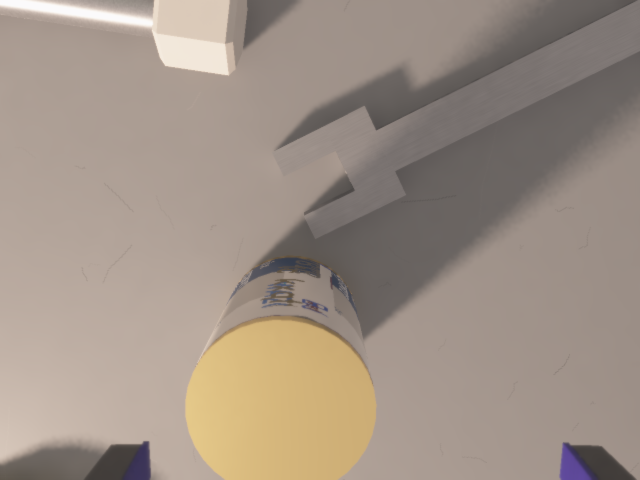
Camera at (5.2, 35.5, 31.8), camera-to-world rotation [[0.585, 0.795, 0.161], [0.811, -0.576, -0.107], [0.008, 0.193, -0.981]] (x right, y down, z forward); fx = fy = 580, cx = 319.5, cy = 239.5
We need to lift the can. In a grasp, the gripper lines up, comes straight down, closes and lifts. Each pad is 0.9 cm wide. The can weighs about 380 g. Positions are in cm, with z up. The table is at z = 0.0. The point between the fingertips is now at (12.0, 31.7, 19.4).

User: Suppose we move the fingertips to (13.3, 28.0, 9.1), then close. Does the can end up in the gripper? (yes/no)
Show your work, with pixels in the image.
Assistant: Open fingertips: (169, 390) and (399, 390)
Their height above the table: 9.1 cm
Way in: clear.
The fingers overlap it by 1.9 cm from their tips.
Width at the pads: 7.3 cm
Once gripped, the pads press on it head-on.
Weight: about 380 g
Center of mass: (287, 355), 0.2 cm horizontally from the middle of where it's gripped
The pads can hold that.
Answer: yes
